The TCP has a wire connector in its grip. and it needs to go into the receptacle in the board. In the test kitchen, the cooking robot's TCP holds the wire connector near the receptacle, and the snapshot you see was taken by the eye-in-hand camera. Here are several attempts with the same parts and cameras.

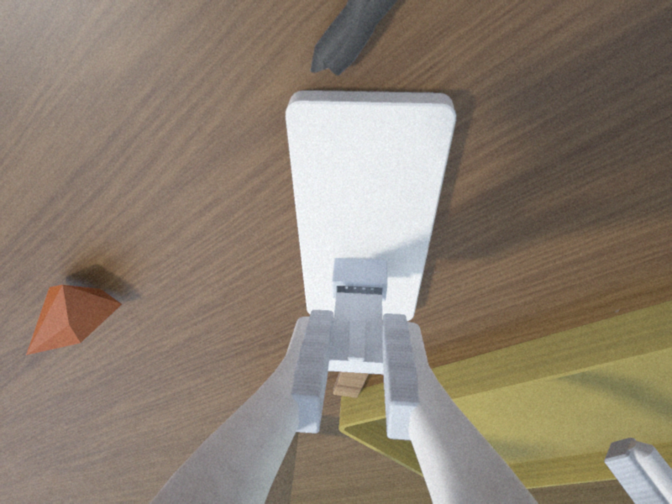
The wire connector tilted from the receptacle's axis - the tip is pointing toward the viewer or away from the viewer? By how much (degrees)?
0 degrees

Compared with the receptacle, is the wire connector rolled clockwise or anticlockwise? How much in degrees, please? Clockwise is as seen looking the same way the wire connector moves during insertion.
0 degrees

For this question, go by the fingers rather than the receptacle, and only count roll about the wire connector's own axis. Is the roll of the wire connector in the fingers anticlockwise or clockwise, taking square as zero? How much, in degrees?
0 degrees

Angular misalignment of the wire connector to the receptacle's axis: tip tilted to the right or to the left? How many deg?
0 degrees

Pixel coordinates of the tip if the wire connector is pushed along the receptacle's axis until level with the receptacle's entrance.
(359, 292)

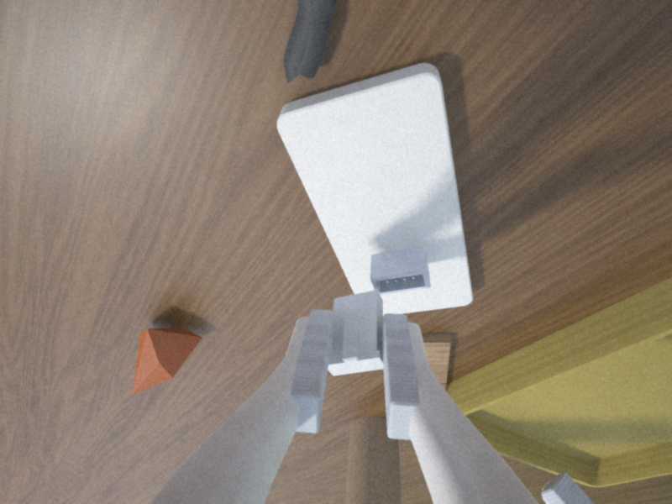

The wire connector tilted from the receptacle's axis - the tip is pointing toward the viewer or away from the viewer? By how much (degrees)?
0 degrees

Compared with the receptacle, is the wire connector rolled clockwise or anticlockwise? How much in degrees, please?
5 degrees anticlockwise

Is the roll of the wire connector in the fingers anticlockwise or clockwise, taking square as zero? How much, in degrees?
23 degrees anticlockwise

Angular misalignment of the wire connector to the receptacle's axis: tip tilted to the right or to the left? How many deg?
0 degrees

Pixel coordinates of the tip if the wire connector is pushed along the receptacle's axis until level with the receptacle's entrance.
(358, 289)

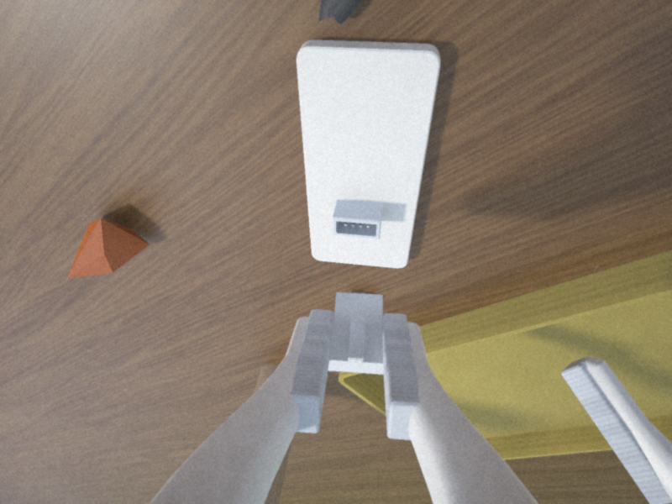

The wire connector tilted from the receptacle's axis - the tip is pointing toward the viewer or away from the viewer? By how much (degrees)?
1 degree toward

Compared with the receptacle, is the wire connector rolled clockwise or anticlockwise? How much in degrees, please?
0 degrees

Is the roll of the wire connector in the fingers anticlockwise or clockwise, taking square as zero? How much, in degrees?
0 degrees

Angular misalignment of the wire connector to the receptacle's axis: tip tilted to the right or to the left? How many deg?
4 degrees left

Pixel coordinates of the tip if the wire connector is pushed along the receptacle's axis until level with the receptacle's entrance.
(367, 235)

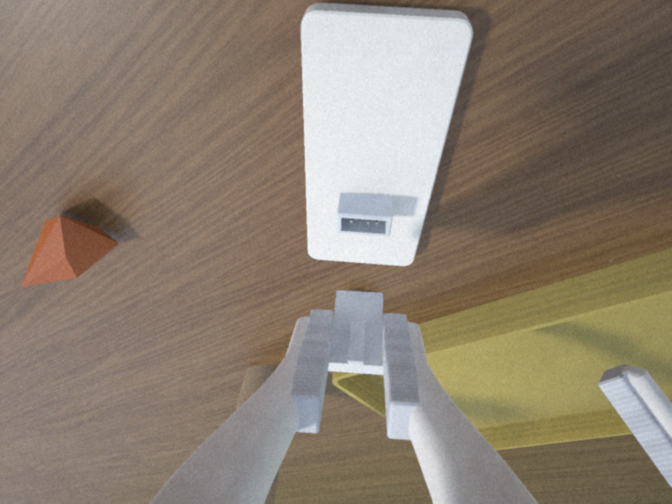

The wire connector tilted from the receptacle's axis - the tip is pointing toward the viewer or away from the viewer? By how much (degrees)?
5 degrees toward

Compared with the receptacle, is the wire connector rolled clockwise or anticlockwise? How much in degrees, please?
3 degrees anticlockwise

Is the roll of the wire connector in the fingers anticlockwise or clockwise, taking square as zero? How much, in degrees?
0 degrees

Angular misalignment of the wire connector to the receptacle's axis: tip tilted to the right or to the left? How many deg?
0 degrees

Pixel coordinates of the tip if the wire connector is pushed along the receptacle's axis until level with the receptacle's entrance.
(361, 252)

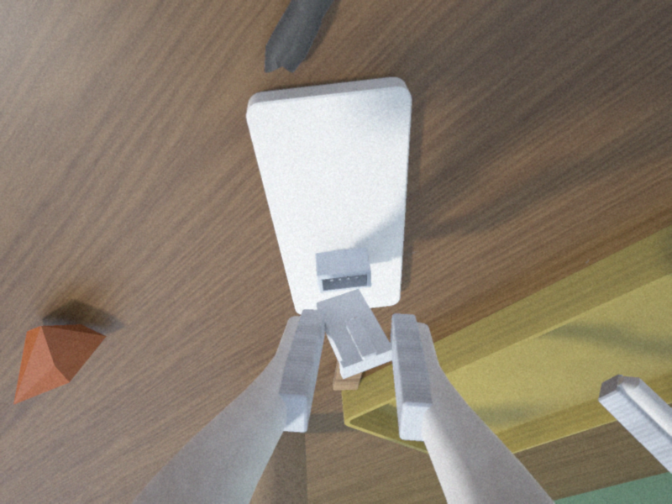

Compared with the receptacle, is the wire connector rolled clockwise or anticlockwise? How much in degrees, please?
4 degrees clockwise

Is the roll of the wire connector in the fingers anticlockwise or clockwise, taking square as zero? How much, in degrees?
0 degrees

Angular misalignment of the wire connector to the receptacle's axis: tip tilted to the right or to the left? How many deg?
17 degrees left

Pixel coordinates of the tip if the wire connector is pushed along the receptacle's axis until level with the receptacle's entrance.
(335, 284)

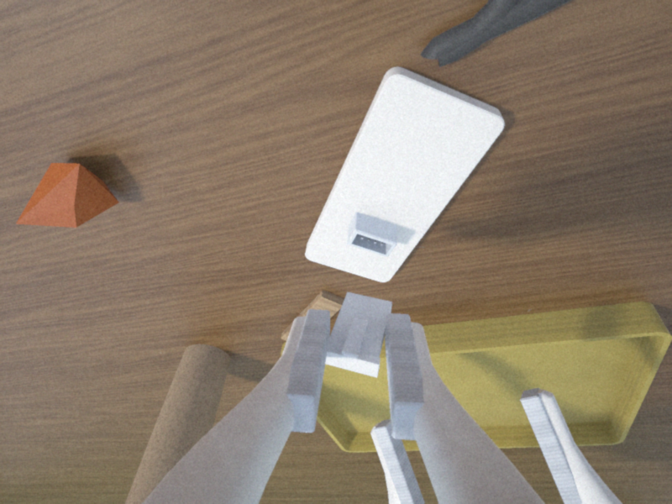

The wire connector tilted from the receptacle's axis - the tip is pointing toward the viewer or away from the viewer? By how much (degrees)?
6 degrees away

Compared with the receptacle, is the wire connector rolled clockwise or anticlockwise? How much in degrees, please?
21 degrees anticlockwise

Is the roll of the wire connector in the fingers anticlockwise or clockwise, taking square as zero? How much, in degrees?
1 degree clockwise

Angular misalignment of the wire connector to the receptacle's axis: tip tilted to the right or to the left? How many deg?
12 degrees right

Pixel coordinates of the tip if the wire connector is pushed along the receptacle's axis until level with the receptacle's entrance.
(370, 232)

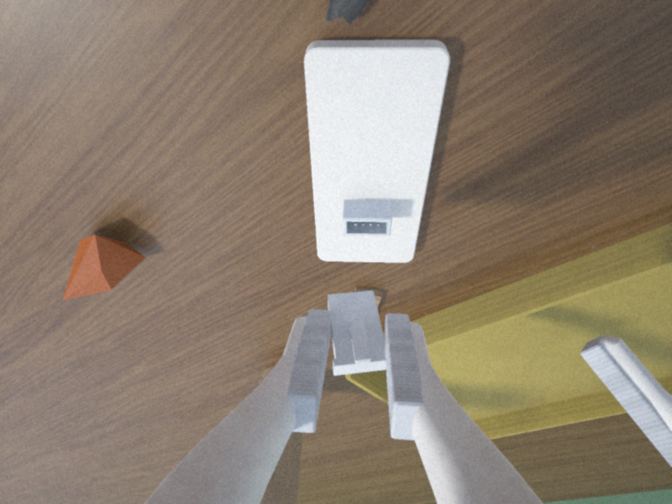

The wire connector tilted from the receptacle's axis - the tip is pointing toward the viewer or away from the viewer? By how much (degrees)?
4 degrees toward

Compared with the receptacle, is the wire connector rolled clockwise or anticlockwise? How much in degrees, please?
1 degree clockwise

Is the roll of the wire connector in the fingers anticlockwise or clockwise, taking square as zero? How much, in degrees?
2 degrees clockwise

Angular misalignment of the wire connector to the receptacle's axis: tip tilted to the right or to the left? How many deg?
9 degrees left

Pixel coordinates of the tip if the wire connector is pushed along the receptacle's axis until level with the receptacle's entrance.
(351, 231)

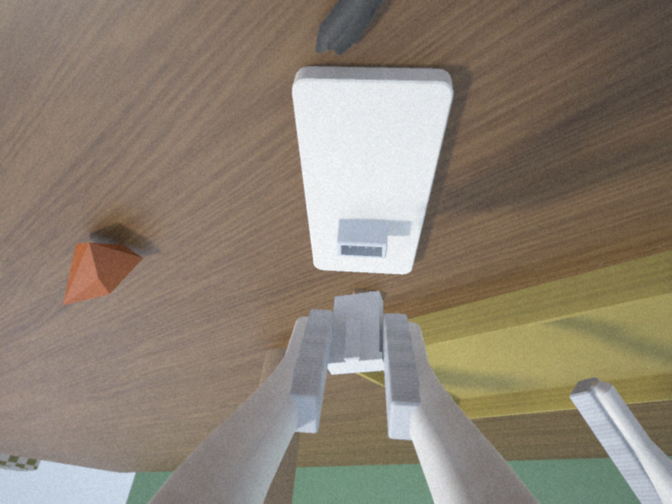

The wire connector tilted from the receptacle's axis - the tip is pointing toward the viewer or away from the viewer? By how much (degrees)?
9 degrees away

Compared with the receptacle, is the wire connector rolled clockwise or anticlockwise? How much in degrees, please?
16 degrees anticlockwise

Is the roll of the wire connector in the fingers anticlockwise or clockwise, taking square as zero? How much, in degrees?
16 degrees anticlockwise

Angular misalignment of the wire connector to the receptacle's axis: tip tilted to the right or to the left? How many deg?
0 degrees

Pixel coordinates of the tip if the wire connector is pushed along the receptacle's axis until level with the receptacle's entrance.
(361, 246)
